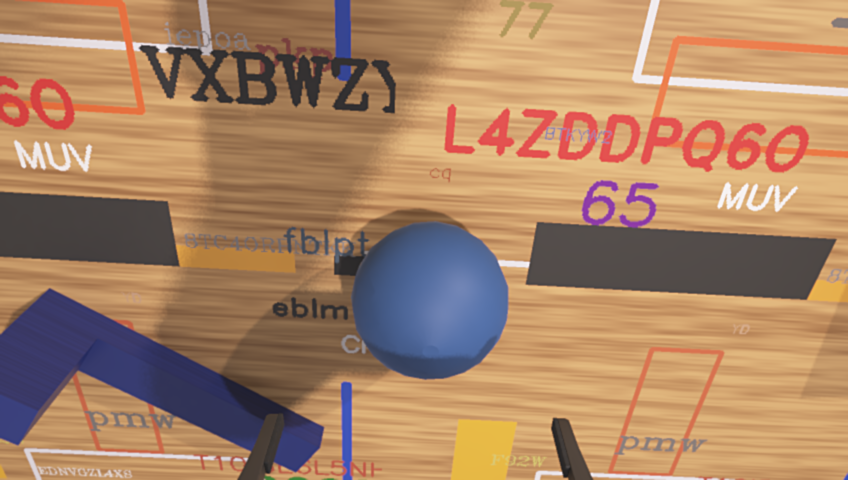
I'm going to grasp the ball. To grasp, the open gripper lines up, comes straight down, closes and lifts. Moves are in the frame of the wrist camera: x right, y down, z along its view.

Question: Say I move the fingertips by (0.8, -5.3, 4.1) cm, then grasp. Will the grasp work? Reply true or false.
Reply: false
